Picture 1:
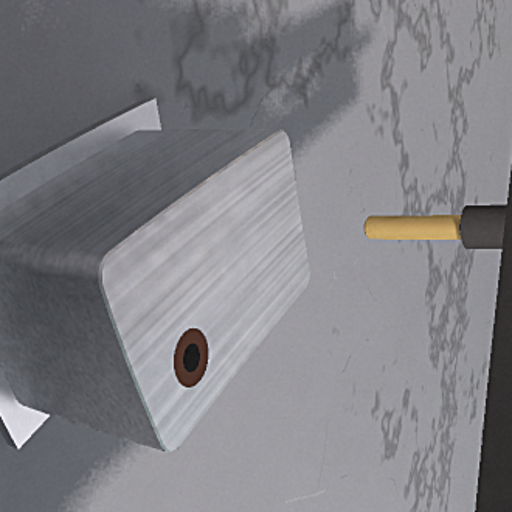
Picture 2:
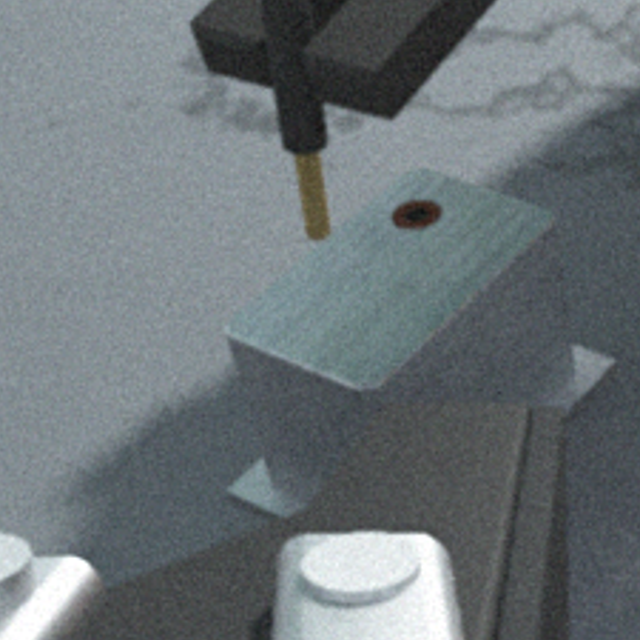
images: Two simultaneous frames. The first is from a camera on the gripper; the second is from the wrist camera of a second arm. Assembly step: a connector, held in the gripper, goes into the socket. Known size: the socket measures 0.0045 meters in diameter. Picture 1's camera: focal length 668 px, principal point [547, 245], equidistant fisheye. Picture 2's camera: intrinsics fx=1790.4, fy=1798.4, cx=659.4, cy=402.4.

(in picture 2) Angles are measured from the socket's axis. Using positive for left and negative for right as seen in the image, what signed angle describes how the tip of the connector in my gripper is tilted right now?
4°

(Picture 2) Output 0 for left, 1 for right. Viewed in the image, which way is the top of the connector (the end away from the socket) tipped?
1

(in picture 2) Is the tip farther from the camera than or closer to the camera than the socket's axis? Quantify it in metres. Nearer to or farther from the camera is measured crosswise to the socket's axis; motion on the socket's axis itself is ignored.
closer, 0.027 m

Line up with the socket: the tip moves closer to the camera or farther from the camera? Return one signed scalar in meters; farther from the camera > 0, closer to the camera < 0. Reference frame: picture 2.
0.027

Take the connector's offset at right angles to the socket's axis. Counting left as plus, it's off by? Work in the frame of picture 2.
17 mm

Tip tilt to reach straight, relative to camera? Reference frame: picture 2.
3° toward the camera.

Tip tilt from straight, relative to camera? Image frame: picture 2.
3° away from the camera.
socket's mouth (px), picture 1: [191, 357]
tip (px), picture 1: [367, 227]
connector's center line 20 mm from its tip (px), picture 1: [478, 227]
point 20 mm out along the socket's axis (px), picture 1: [302, 377]
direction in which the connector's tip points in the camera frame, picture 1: [-0.98, 0.00, 0.18]
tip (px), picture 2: [318, 235]
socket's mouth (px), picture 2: [416, 214]
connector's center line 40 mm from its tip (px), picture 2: [286, 15]
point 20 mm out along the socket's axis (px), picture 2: [397, 119]
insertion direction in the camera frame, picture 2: [0.07, 0.74, 0.67]
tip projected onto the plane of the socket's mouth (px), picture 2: [341, 327]
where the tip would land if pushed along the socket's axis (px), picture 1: [273, 220]

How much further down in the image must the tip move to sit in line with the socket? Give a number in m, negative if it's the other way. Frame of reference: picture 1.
0.024

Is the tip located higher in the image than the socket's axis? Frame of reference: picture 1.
yes

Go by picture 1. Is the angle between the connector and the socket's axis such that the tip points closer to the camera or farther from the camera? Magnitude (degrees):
farther, 4°

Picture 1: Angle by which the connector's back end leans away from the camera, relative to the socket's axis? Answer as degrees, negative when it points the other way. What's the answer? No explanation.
-4
